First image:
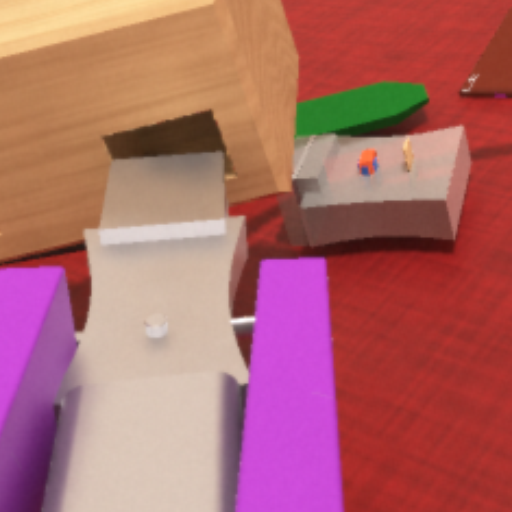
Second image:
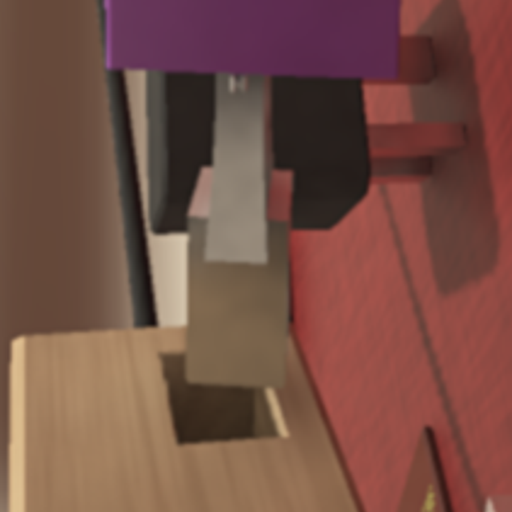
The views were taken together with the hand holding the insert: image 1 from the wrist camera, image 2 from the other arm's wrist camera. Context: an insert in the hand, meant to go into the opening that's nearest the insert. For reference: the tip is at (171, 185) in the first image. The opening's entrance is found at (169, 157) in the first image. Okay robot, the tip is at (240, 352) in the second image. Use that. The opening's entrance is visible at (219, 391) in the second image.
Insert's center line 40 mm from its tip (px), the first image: (153, 425)
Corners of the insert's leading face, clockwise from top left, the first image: (114, 159), (220, 151), (225, 210), (122, 219)
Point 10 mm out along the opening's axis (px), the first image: (157, 201)
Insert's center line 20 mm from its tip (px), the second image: (243, 141)
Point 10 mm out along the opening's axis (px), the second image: (222, 292)
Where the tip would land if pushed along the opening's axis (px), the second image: (239, 389)
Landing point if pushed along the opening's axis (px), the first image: (175, 169)

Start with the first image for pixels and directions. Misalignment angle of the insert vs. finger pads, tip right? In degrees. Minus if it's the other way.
-6

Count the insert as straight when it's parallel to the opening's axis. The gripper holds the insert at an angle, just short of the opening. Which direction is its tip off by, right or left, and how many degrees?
Left, 5 degrees

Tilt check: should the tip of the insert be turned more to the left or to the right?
right

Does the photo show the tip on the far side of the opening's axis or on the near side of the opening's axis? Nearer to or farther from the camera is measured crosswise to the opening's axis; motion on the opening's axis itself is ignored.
Far side

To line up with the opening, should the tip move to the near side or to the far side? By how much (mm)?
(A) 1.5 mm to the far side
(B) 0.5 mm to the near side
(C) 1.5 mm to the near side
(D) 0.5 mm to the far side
C

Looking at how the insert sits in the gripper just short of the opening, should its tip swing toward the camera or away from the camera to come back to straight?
Its tip should swing 3° toward the camera.

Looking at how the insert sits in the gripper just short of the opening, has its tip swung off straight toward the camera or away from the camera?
Its tip has swung 3° away from the camera.

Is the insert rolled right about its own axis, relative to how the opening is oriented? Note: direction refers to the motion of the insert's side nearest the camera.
Yes

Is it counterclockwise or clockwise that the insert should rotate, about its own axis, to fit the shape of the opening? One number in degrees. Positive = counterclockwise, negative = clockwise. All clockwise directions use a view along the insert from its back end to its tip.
+14

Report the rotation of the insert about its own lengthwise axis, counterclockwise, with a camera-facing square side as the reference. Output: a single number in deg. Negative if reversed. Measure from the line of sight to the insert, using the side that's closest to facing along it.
+9
